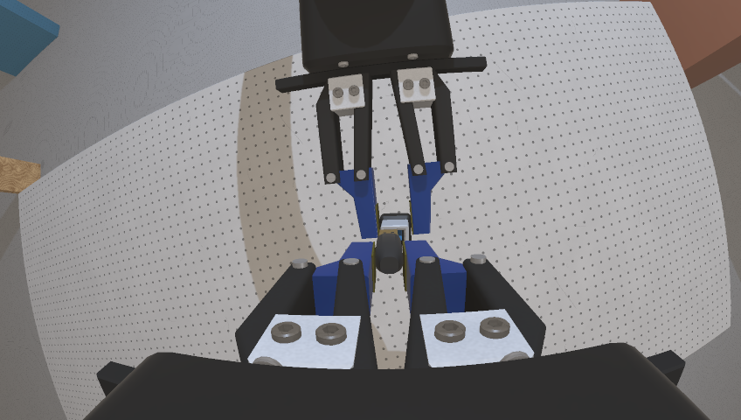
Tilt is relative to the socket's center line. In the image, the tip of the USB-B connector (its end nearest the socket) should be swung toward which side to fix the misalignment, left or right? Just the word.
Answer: right

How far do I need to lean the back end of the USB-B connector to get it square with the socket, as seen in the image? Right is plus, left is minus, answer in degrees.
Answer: -2°

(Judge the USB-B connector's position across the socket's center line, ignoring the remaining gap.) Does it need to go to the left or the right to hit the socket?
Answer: right

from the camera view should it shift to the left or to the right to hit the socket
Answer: to the right

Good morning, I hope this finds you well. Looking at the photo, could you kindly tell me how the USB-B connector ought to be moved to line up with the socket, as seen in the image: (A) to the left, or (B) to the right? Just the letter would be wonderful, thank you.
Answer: B

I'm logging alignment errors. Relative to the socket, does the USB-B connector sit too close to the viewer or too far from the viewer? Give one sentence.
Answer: It sits too close to the viewer.
